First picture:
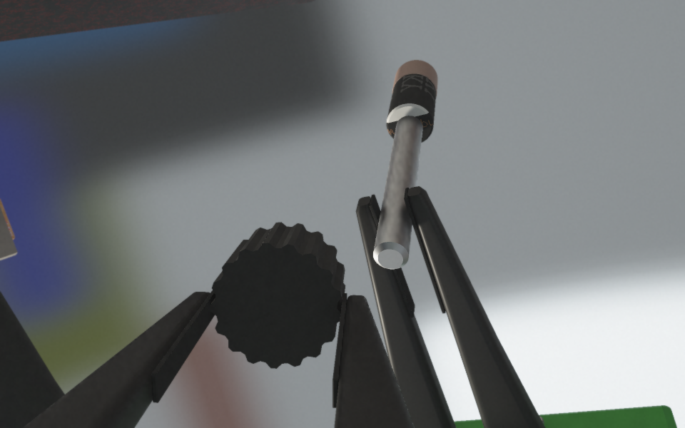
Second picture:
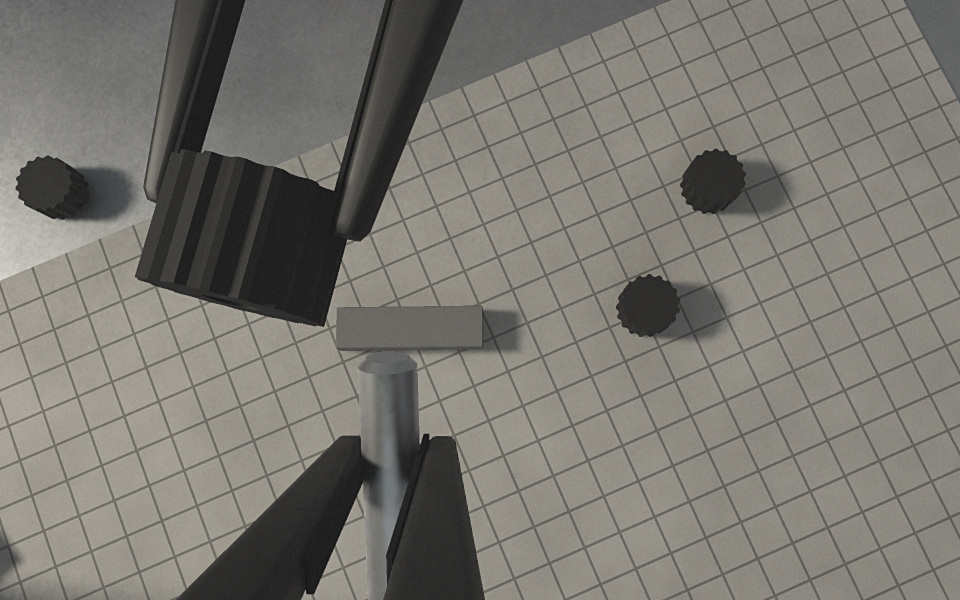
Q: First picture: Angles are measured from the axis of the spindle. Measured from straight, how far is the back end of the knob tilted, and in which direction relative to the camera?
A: 25°, toward the camera

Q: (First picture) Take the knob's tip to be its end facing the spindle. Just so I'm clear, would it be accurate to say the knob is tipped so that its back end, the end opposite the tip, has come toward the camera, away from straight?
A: Yes

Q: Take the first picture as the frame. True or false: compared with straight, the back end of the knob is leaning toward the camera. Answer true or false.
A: true

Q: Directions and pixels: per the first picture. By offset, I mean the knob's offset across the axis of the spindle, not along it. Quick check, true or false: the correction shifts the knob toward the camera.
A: True

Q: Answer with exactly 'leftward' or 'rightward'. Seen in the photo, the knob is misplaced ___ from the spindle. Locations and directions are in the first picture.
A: leftward

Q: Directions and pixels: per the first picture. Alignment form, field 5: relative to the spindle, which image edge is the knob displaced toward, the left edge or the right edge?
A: Left edge

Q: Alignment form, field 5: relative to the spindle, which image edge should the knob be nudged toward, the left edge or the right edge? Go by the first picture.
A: Right edge
